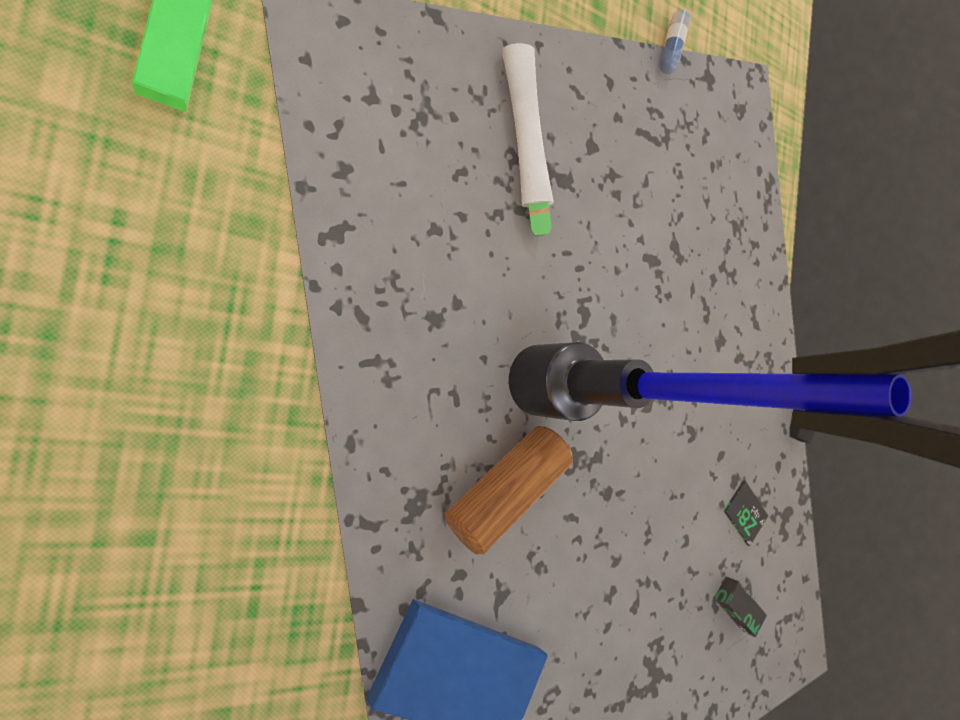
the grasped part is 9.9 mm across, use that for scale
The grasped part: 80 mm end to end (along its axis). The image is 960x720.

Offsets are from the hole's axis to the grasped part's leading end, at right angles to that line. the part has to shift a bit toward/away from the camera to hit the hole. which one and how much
toward, 1.9 mm
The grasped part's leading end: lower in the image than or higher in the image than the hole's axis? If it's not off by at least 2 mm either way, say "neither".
neither
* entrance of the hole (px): (638, 383)
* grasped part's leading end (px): (648, 385)
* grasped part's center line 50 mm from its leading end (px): (778, 390)
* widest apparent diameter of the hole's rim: 31 px
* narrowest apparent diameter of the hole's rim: 23 px
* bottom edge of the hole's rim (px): (637, 399)
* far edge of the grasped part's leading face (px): (658, 385)
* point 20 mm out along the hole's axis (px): (681, 385)
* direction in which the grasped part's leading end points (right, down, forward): [-0.47, 0.01, 0.88]
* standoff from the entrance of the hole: 3.1 mm
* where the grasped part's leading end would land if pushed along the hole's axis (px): (641, 385)
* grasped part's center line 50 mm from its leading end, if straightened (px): (778, 390)
